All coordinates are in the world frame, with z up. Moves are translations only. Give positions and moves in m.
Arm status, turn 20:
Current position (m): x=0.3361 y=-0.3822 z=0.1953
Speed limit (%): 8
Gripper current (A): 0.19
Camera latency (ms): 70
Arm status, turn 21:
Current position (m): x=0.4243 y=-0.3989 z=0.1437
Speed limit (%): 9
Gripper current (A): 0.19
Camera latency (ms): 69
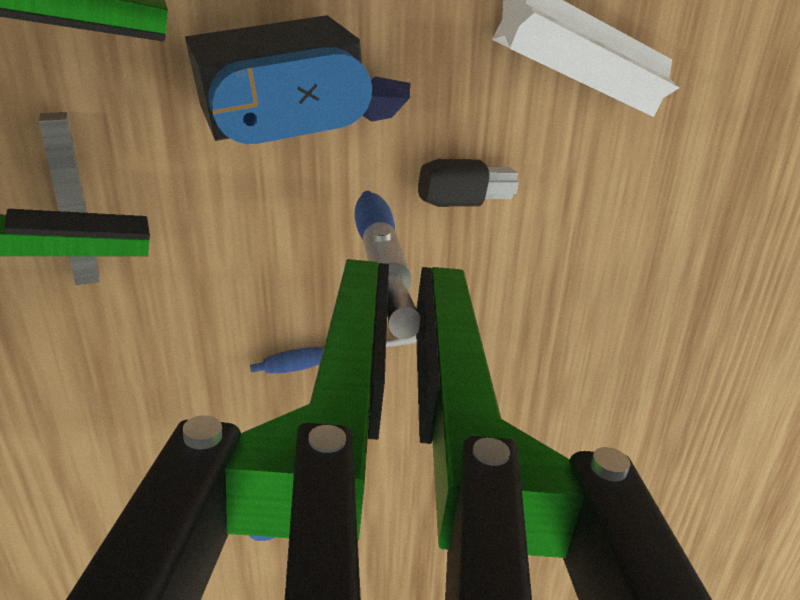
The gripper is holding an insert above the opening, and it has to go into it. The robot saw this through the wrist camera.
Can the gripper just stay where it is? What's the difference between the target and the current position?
x=0.0000 y=0.0000 z=0.0000
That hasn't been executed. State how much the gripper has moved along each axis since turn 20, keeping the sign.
x=0.0882 y=-0.0167 z=-0.0516
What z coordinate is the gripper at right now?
0.1437
